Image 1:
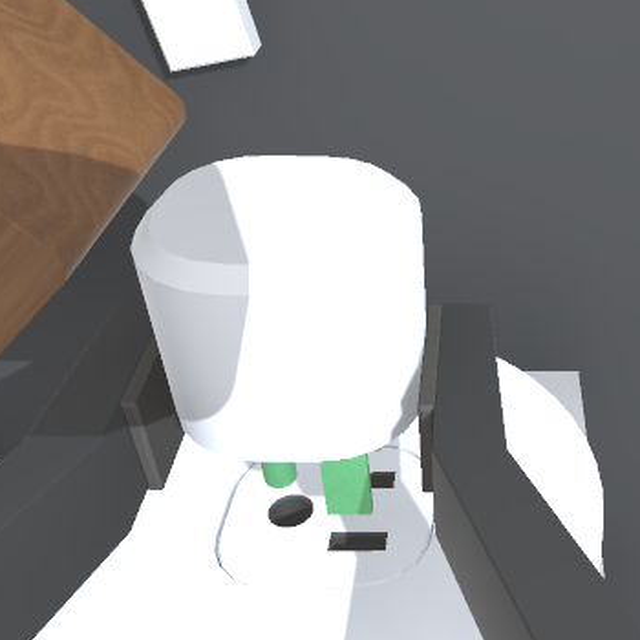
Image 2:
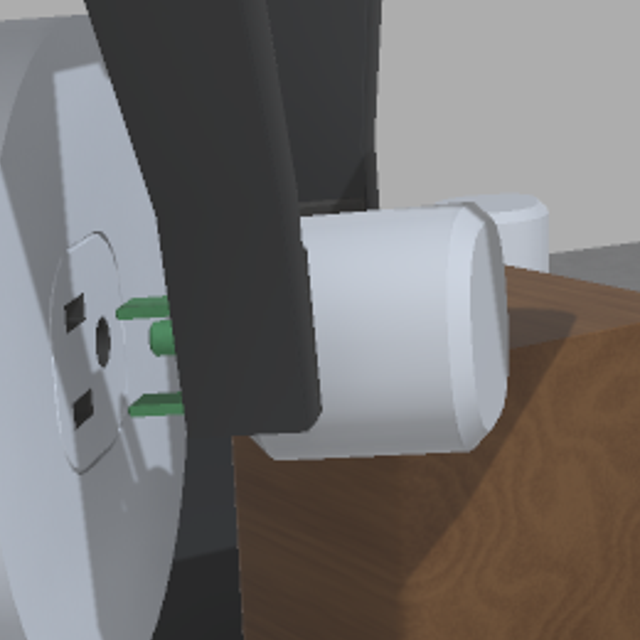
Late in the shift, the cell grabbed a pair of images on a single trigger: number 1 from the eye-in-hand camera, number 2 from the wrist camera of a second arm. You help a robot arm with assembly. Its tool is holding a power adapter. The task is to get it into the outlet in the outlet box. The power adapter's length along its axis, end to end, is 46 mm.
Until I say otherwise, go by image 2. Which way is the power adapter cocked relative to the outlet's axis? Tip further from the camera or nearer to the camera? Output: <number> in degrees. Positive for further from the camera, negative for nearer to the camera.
2

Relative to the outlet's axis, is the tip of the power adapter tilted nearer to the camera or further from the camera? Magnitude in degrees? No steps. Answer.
further, 2°

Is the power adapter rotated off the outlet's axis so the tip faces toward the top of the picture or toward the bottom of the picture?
down

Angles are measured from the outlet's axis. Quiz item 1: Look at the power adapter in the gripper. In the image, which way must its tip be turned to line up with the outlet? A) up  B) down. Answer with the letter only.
A

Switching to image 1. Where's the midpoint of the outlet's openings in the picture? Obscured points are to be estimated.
(329, 510)

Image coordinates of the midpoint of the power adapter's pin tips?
(321, 478)

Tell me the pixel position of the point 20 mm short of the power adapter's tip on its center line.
(305, 376)

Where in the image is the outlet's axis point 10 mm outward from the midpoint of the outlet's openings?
(320, 461)

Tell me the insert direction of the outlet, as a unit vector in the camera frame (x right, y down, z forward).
[0.01, 0.81, 0.59]

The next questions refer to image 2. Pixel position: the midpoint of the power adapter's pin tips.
(140, 349)

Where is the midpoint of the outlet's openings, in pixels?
(90, 352)

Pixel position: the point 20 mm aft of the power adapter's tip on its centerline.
(286, 338)

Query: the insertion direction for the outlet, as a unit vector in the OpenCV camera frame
[-0.95, -0.04, 0.31]

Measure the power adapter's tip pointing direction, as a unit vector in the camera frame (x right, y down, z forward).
[-0.93, 0.00, 0.36]

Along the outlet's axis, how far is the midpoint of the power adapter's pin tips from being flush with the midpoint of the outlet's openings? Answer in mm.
6.8 mm

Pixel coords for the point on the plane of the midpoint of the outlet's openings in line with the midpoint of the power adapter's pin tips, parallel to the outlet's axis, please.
(91, 350)

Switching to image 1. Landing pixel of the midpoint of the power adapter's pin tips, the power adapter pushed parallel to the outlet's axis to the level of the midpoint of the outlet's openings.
(327, 511)
